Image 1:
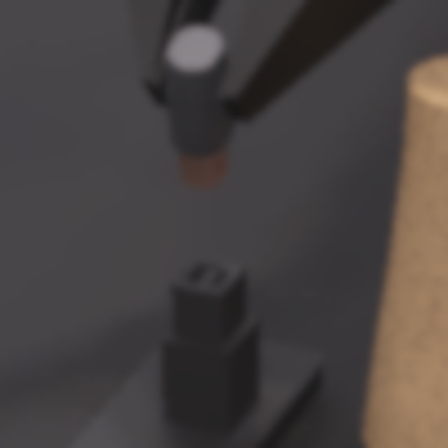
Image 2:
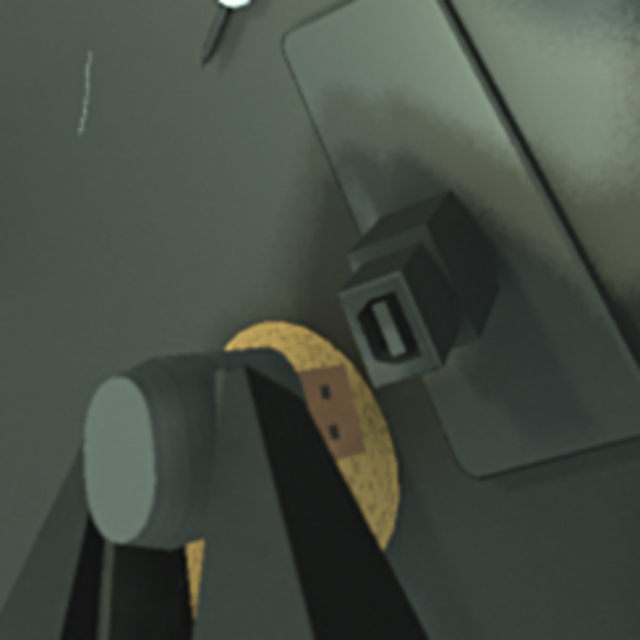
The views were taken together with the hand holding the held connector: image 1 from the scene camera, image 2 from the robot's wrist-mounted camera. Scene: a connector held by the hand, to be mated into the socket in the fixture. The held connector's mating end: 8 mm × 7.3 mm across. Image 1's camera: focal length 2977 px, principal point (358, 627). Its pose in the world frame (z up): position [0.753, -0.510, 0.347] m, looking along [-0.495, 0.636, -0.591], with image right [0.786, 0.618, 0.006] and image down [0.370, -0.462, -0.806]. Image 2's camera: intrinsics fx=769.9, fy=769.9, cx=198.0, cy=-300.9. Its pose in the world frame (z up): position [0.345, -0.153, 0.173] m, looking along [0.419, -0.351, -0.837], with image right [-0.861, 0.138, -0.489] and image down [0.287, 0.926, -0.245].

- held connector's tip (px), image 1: (206, 174)
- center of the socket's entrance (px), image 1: (208, 274)
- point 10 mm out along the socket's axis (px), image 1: (207, 231)
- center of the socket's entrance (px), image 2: (386, 330)
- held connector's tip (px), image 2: (332, 413)
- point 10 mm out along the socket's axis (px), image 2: (366, 362)
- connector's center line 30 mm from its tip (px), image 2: (162, 447)
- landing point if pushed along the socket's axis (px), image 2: (386, 330)
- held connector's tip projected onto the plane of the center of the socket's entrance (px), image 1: (208, 274)
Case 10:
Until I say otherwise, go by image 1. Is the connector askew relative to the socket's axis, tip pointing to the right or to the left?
right
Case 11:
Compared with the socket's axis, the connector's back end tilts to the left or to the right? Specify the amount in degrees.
left, 2°
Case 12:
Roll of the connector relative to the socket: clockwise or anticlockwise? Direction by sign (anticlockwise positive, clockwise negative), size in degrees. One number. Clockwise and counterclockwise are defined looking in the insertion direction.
0
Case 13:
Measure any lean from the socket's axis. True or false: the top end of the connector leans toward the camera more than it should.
True
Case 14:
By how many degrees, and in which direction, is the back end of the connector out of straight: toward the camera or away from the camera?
21°, toward the camera
